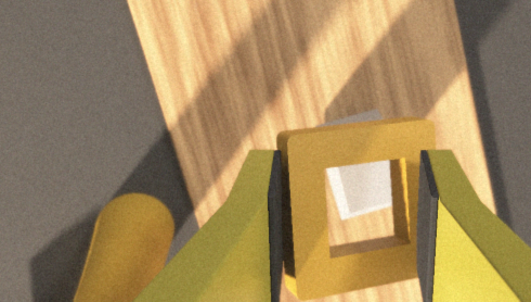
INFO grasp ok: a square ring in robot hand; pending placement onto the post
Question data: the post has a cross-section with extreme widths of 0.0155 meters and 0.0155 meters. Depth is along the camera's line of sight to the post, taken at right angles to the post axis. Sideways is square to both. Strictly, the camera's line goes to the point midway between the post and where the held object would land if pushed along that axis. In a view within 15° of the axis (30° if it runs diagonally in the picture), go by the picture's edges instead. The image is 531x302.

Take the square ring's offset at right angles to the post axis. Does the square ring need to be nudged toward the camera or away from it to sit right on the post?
Away from it

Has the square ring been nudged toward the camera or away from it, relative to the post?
Toward it

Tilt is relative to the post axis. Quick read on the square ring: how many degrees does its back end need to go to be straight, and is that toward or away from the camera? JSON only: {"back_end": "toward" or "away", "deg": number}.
{"back_end": "away", "deg": 7.0}

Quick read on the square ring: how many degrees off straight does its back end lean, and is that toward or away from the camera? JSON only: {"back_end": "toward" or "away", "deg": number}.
{"back_end": "toward", "deg": 7.0}

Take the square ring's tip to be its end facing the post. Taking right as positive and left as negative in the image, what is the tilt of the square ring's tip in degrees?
-17.6°

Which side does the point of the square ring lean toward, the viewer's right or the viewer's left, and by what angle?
The viewer's left, 17.6°

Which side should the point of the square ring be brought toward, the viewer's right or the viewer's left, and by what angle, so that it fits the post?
The viewer's right, 17.6°

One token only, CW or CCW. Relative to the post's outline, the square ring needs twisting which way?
CCW

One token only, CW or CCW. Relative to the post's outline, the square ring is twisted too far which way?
CW

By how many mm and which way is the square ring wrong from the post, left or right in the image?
4 mm left

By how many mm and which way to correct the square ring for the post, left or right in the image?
4 mm right

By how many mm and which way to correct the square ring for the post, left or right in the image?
4 mm right
